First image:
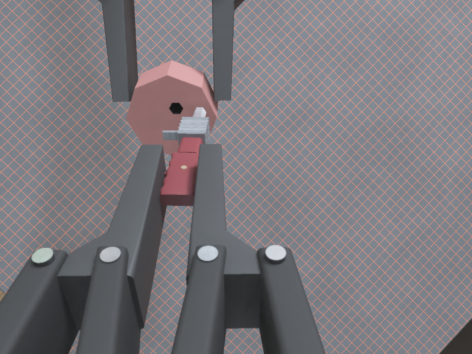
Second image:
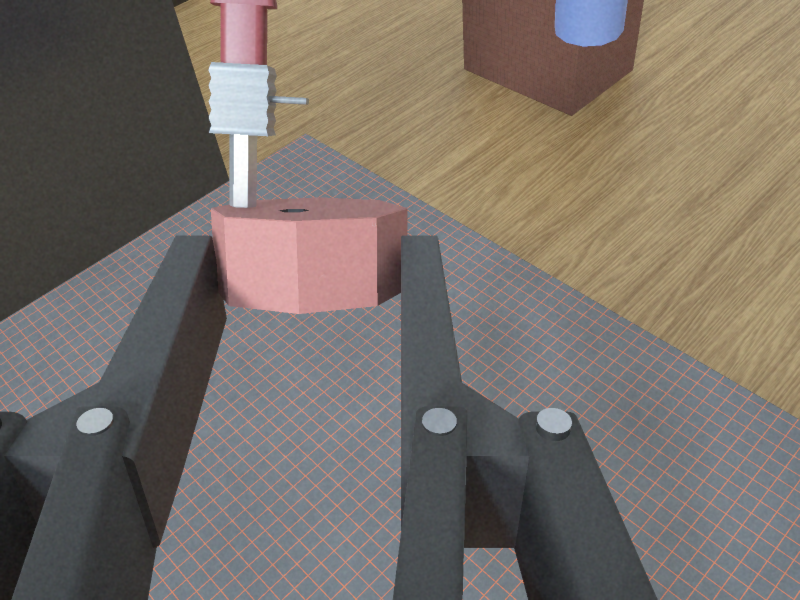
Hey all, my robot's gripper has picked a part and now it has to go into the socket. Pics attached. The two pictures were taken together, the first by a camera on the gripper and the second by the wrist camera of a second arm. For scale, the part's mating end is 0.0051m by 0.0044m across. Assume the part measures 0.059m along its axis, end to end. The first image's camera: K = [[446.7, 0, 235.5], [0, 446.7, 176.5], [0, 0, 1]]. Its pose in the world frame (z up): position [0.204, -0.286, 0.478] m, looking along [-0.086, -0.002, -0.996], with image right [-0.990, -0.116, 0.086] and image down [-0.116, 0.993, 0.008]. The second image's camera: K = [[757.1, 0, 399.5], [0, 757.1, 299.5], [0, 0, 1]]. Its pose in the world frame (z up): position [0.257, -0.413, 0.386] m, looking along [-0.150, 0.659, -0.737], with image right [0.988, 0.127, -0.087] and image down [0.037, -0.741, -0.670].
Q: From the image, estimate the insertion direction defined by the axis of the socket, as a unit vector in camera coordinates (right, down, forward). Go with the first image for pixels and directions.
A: [-0.01, -0.57, 0.82]
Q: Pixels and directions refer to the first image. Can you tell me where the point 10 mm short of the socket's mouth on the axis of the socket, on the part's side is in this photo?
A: [173, 119]
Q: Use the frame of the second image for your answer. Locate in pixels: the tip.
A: [242, 206]
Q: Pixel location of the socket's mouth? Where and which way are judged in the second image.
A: [293, 210]
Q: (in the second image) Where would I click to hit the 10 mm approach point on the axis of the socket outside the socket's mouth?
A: [292, 155]
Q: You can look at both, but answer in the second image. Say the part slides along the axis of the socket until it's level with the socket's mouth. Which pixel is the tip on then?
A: [243, 209]
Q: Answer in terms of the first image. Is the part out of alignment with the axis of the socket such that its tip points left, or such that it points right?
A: Right
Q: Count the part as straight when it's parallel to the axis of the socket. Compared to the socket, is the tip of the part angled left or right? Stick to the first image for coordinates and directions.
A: Right.
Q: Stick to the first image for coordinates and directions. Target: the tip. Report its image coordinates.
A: [200, 111]
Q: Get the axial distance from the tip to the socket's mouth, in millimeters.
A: 0.6
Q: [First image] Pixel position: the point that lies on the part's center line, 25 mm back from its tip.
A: [192, 143]
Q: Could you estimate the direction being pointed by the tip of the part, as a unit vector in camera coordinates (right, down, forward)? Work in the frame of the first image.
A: [0.05, -0.57, 0.82]
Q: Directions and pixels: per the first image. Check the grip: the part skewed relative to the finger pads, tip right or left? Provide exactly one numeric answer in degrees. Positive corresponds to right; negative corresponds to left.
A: 3
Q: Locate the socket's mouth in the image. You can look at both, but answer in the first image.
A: [176, 108]
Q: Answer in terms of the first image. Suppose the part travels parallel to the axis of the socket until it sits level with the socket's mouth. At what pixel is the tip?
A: [200, 111]
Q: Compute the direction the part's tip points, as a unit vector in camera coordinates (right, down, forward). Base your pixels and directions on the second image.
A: [-0.05, 0.97, 0.23]
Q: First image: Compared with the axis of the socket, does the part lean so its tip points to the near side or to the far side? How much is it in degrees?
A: 1° to the near side
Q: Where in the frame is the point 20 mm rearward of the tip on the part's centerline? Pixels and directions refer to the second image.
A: [243, 95]
